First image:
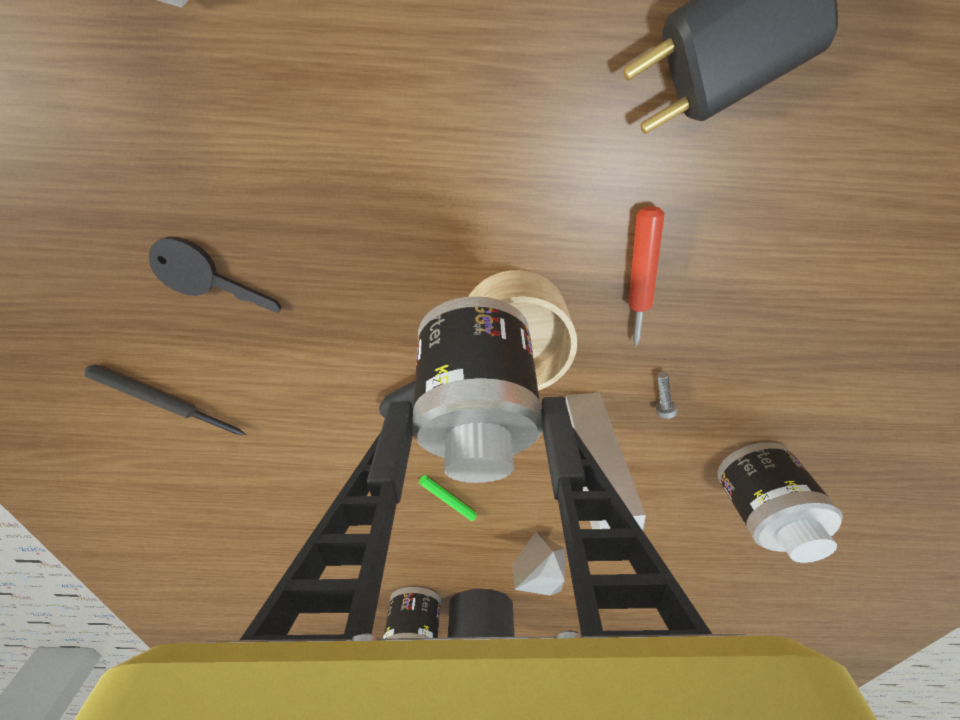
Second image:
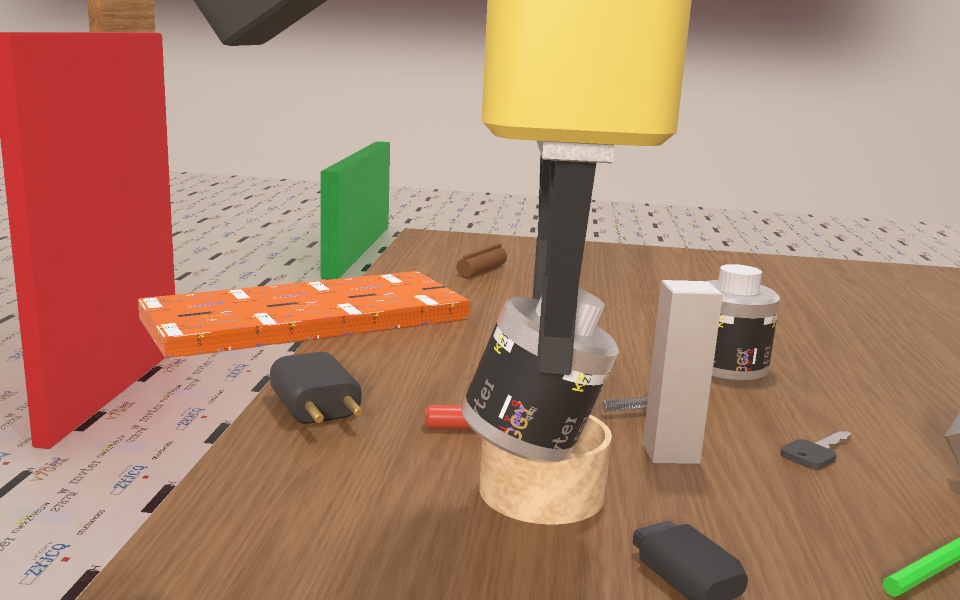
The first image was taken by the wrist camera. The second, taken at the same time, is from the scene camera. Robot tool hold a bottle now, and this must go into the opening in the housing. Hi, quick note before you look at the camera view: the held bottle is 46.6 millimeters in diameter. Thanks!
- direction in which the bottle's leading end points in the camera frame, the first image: [-0.04, -0.81, 0.59]
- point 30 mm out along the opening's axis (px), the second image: (552, 361)
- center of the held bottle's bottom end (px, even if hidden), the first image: (474, 332)
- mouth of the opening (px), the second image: (546, 429)
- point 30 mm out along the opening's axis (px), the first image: (523, 391)
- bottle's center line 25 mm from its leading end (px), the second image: (539, 376)
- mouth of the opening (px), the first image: (518, 349)
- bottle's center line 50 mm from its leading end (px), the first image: (478, 441)
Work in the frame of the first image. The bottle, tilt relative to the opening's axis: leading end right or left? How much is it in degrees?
left, 1.0°
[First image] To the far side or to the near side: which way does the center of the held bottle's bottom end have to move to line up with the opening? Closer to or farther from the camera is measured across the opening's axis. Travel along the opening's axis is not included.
far side
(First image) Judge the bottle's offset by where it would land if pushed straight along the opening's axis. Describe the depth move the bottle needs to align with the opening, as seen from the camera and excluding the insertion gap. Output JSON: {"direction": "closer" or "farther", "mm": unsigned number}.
{"direction": "farther", "mm": 14.7}
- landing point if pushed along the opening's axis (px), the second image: (513, 449)
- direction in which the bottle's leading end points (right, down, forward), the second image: [-0.37, 0.89, 0.25]
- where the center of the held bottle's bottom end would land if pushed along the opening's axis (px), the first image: (474, 323)
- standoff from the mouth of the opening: 7.1 mm
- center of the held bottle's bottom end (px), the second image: (514, 432)
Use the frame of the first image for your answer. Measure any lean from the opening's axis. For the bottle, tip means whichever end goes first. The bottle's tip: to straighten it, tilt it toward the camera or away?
Away, by 19.0°.
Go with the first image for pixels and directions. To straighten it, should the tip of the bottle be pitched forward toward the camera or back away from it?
The tip should be pitched back away from the camera.
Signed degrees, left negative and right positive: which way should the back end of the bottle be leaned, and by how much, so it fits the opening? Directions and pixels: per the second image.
-18.8°
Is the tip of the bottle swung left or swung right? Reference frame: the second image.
It's swung left.
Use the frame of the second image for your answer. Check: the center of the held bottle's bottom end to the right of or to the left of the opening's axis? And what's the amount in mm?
left, 12.8 mm
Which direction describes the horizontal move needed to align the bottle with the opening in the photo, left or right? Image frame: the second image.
Right
